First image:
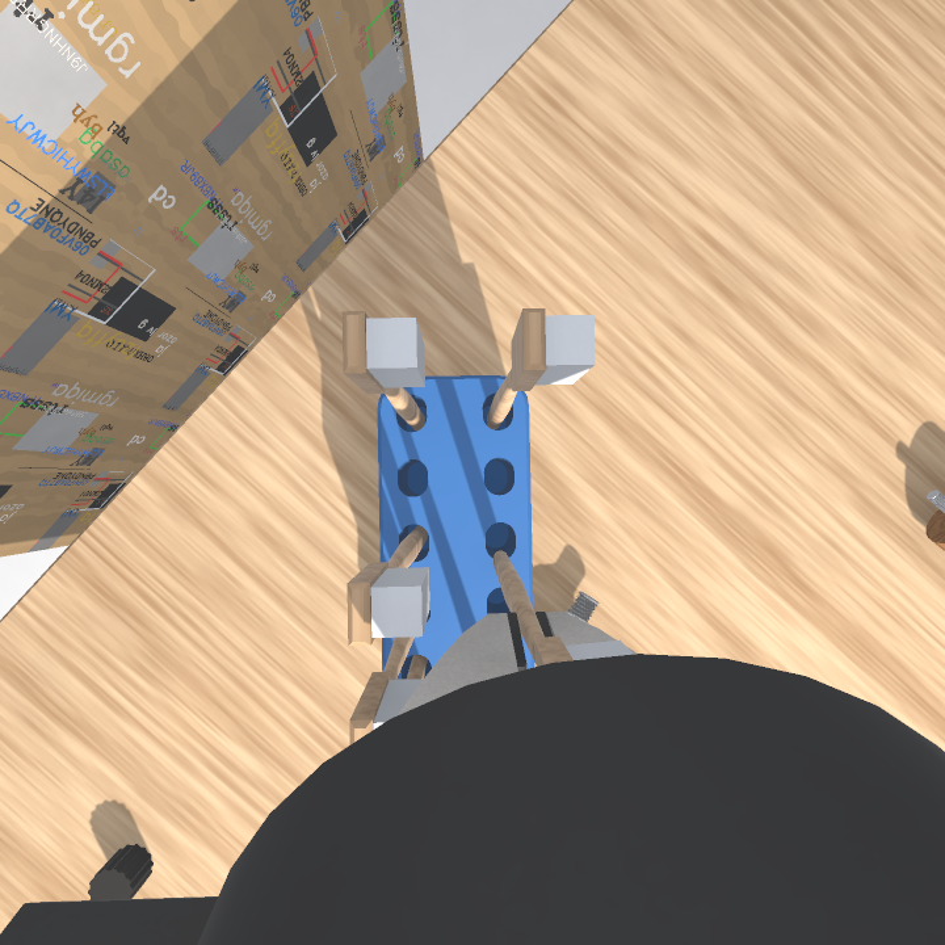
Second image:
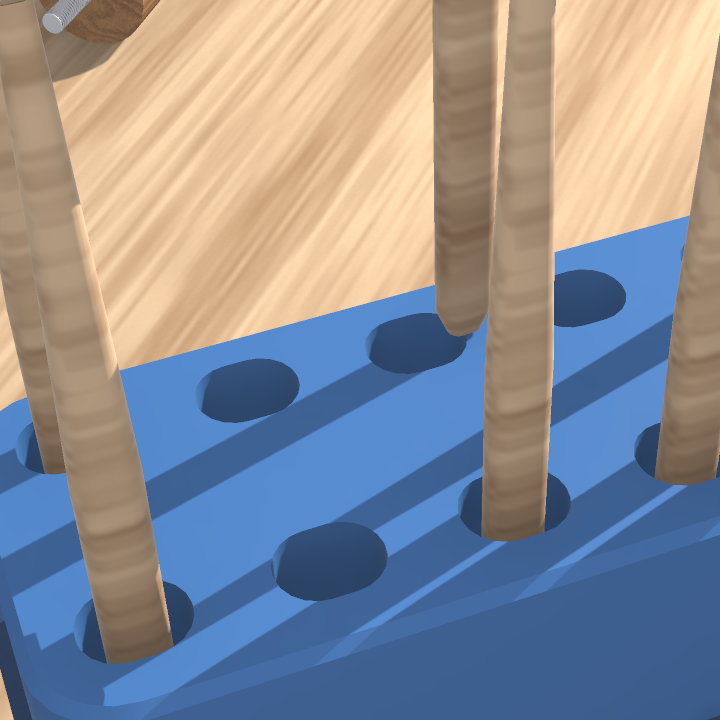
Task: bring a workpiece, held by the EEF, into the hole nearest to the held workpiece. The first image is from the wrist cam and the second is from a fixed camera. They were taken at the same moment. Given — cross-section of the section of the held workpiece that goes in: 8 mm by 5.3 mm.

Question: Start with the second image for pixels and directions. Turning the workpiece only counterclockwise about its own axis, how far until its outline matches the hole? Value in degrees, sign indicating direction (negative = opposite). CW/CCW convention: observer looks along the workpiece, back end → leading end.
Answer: -4
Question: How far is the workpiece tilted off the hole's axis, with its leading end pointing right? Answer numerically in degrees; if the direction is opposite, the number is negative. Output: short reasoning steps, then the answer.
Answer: Leading end at x=463, y=326
30 mm back along its center line: x=464, y=144
If it were straight, that would be at x=464, y=144
The difference has a component of 0.0 px right
At about 8.07 px/mm, that's 0.0 / 8.07 = 0.0 mm
Its back end leans asin(0.0 / 30) = 0° that way
So: 0
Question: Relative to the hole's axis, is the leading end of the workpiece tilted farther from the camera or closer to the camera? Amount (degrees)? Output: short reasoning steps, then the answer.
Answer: Leading end at x=463, y=326
30 mm back along its center line: x=464, y=144
If it were straight, that would be at x=464, y=144
The difference has a component of 0.0 px farther from the camera
At about 4.68 px/mm, that's 0.0 / 4.68 = 0.0 mm
Its back end leans asin(0.0 / 30) = 0° that way
So: 0 degrees
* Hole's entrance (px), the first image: x=500, y=541
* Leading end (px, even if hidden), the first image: x=500, y=560
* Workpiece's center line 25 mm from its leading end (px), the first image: x=505, y=571
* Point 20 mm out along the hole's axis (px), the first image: x=504, y=548
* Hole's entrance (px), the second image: x=415, y=342
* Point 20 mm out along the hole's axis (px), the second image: x=413, y=225
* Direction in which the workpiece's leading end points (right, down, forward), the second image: [0.04, 0.74, 0.67]
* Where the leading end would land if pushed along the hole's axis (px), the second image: x=463, y=331
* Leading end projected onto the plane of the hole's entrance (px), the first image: x=500, y=559
